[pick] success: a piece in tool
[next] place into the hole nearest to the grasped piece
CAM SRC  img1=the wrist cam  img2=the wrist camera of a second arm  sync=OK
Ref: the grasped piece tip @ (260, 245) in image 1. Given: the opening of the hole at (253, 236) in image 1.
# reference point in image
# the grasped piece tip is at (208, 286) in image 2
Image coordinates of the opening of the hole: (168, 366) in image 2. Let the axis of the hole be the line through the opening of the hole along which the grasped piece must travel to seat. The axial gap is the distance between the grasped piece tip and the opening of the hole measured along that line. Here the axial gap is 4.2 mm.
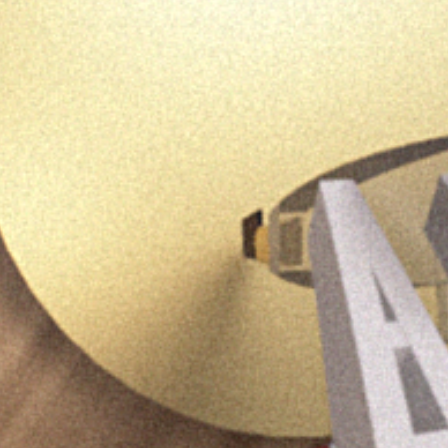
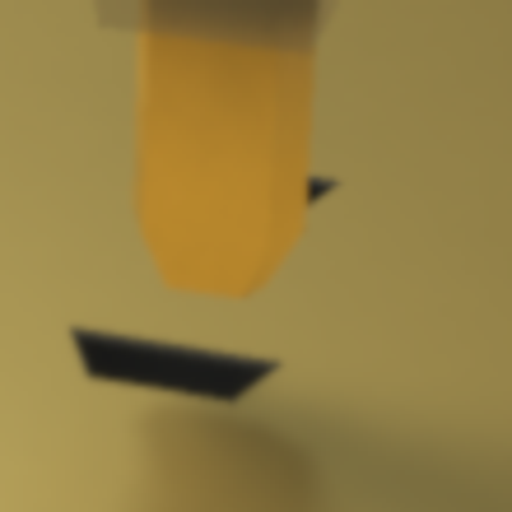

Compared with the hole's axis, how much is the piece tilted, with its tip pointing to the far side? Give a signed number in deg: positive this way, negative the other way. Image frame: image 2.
-5

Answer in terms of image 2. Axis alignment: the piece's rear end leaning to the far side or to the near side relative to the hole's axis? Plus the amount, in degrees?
Far side, 5°

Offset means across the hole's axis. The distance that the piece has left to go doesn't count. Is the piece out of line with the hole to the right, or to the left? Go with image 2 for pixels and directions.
right

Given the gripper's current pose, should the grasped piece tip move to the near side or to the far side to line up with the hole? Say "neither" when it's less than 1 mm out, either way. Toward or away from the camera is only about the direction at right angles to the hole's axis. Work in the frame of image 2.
neither
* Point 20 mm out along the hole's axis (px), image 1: (291, 238)
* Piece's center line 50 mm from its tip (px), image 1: (419, 218)
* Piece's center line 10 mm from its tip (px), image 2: (219, 52)
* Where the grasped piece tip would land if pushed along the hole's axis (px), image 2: (199, 374)
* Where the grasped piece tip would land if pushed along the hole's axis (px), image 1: (253, 245)
